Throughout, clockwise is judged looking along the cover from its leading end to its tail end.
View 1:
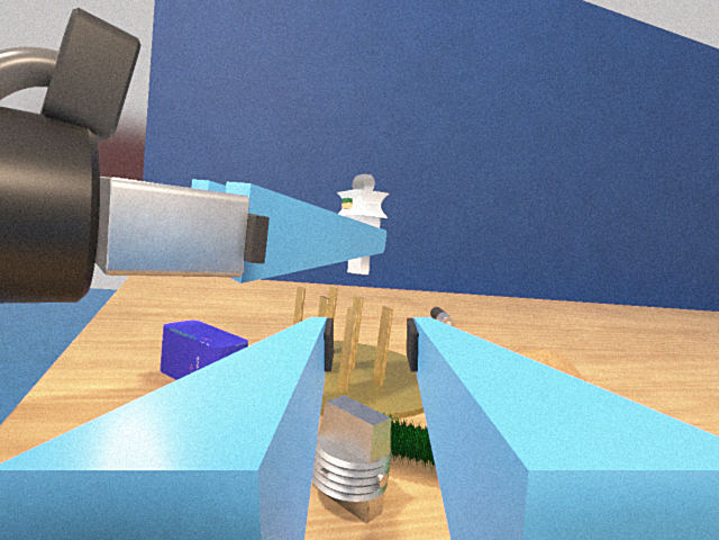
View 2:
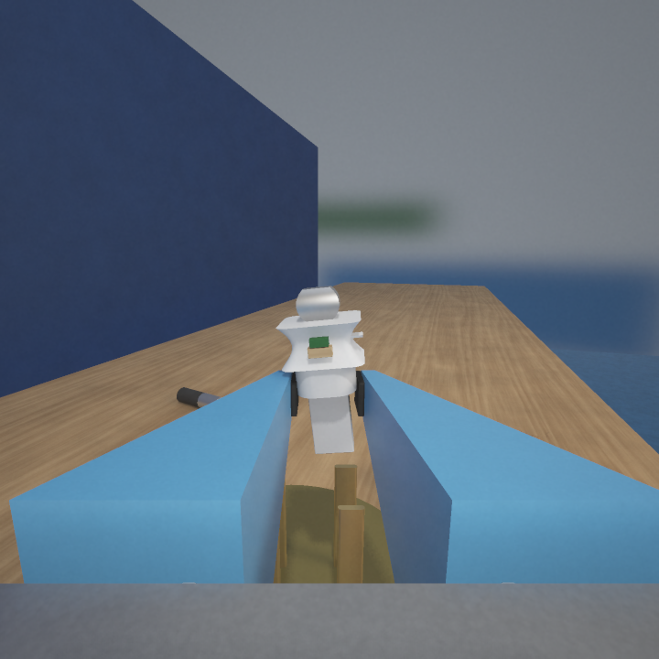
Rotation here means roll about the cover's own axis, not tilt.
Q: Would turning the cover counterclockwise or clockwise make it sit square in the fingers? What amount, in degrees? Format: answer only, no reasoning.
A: 6° clockwise

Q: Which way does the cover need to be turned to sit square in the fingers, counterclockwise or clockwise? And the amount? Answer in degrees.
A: 6° clockwise
